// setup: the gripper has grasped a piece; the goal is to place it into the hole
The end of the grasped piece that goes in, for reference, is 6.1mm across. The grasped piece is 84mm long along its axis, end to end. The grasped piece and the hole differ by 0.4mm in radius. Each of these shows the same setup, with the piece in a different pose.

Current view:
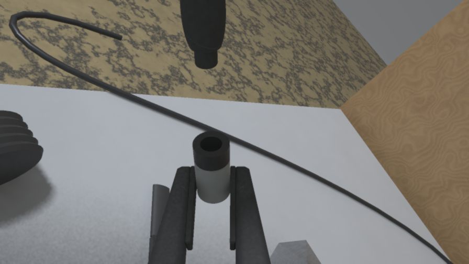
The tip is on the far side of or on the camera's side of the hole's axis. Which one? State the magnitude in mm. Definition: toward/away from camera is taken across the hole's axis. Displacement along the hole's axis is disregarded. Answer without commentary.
0.0 mm

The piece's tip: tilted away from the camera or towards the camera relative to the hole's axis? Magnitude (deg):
0°

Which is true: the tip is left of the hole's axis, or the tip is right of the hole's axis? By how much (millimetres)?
0.0 mm

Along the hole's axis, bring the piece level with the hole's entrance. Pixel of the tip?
(211, 143)

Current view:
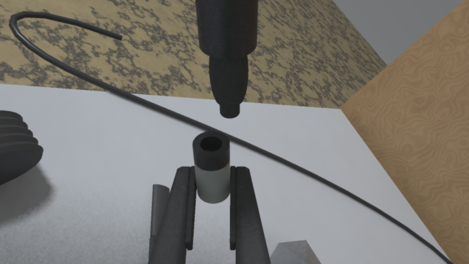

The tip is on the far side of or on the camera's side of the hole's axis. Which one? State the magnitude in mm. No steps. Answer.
far side, 1.7 mm

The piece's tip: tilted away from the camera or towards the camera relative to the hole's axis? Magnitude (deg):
away, 1°

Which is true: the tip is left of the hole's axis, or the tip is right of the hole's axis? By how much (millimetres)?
right, 6.1 mm

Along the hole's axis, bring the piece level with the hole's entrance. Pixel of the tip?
(230, 139)

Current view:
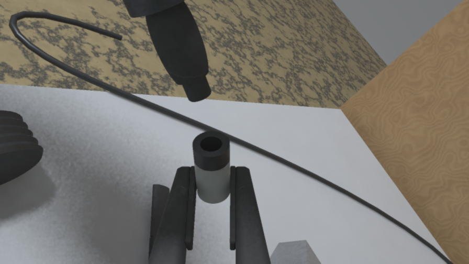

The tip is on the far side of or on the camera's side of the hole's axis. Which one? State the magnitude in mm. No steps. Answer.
camera's side, 10.8 mm

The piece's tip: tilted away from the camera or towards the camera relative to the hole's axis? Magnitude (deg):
towards, 12°

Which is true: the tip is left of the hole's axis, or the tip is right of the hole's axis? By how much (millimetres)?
left, 2.1 mm

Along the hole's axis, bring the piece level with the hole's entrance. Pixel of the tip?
(205, 169)
